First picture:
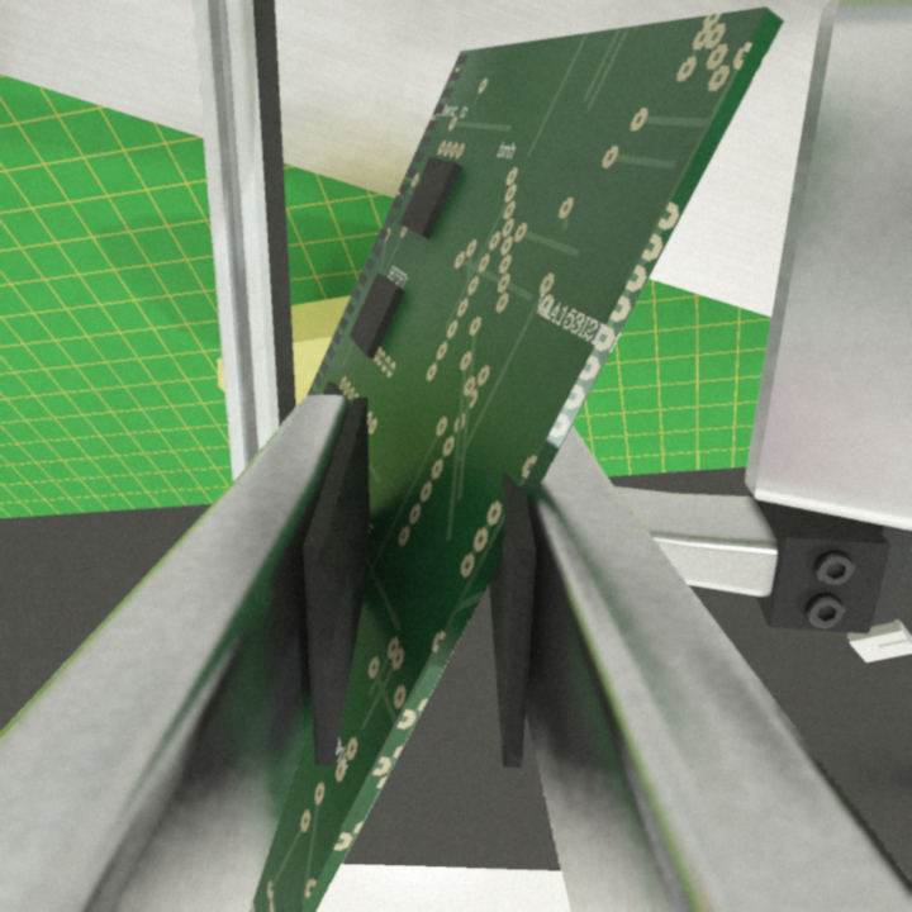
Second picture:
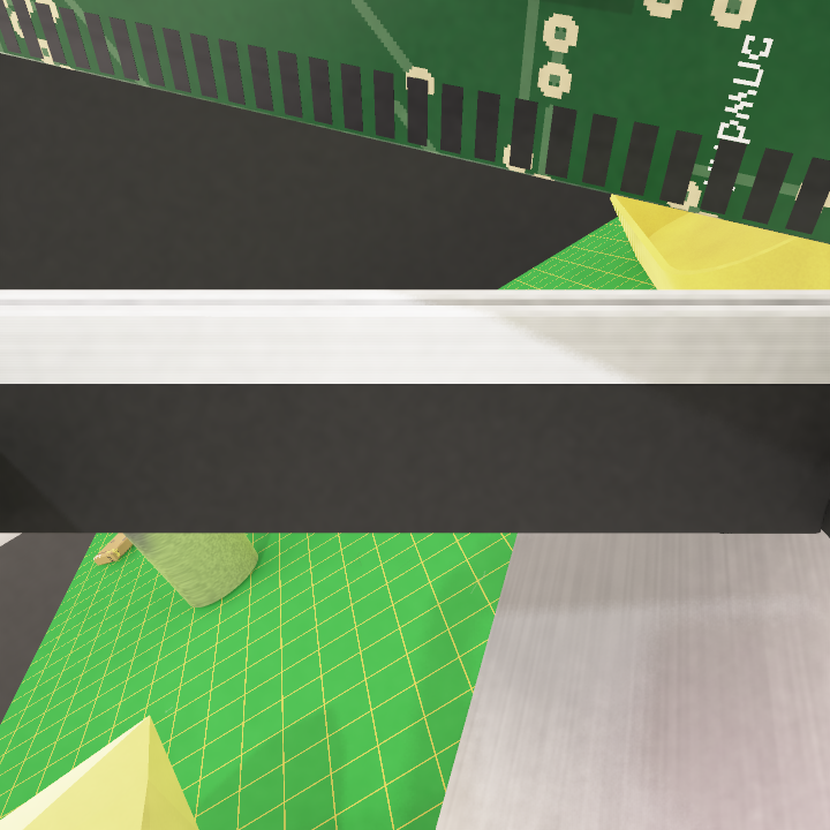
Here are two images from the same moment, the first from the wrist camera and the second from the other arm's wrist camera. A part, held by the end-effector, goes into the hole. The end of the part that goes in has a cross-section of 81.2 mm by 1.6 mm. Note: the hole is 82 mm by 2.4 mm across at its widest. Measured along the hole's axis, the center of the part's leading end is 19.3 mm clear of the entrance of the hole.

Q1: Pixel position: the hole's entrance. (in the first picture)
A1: [233, 228]
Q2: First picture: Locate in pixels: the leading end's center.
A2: [328, 359]
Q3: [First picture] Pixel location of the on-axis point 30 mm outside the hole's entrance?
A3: [170, 264]
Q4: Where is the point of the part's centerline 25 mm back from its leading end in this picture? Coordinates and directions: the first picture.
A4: [372, 424]
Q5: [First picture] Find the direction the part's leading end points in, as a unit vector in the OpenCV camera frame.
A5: [-0.31, -0.37, 0.88]
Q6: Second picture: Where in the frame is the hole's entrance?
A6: [399, 299]
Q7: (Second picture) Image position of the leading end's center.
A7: [174, 88]
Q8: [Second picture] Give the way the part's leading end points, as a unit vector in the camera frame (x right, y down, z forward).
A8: [0.00, 0.70, 0.71]
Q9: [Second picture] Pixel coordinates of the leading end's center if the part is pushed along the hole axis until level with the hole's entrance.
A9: [211, 368]
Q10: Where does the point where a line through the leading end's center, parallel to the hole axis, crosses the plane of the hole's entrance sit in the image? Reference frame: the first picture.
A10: [345, 324]
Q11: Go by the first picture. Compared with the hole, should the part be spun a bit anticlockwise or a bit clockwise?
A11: anticlockwise
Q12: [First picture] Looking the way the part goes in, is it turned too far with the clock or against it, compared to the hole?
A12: With it
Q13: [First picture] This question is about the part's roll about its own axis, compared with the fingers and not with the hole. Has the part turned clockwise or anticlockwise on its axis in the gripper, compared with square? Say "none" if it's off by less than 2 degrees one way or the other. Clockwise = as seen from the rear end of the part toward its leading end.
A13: clockwise
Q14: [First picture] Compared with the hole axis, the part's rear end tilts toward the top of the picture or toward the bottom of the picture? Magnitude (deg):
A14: 0 degrees
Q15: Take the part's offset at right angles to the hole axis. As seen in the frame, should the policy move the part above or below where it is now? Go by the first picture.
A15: Above
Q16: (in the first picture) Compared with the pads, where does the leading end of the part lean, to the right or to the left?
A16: left
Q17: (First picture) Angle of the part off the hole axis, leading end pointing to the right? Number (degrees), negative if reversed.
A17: -18
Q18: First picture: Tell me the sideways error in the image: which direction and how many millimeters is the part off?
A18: Right, 15 mm
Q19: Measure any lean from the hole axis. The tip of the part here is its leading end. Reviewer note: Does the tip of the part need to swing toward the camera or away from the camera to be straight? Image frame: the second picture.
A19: The tip needs to swing 18° toward the camera.
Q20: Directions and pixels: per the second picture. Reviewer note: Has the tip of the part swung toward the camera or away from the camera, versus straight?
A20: The tip has swung 18° away from the camera.
